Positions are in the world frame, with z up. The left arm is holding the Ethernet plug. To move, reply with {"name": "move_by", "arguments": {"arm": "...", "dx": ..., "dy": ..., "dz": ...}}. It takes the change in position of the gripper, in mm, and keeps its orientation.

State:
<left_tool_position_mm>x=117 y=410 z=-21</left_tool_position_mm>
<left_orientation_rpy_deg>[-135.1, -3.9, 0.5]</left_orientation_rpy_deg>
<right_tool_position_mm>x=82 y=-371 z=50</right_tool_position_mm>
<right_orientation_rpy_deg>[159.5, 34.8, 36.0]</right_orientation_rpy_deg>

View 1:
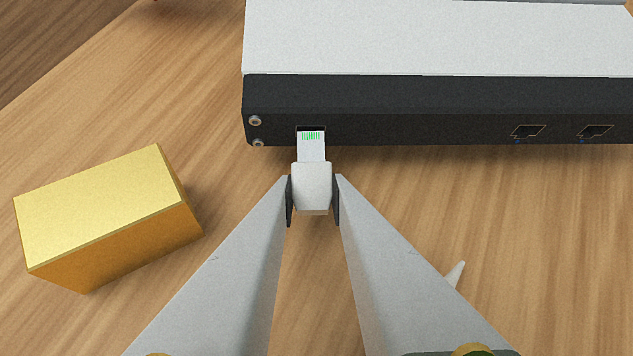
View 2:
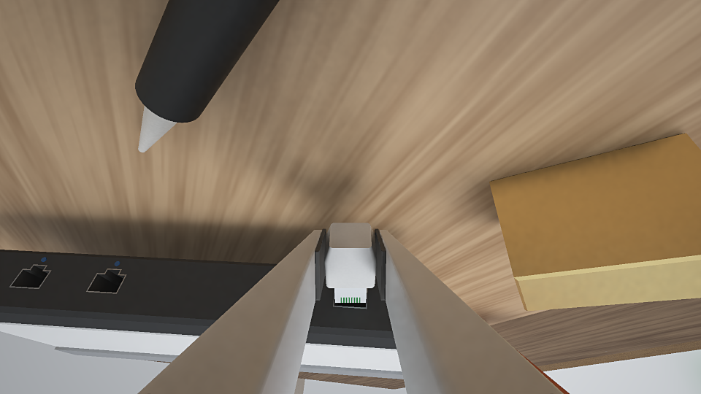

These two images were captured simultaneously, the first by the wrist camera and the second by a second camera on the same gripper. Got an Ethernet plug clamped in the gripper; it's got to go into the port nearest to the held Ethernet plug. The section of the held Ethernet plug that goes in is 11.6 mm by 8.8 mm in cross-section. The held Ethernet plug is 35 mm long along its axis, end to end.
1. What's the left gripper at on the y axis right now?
410 mm
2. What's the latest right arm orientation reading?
[159.5, 34.8, 36.0]
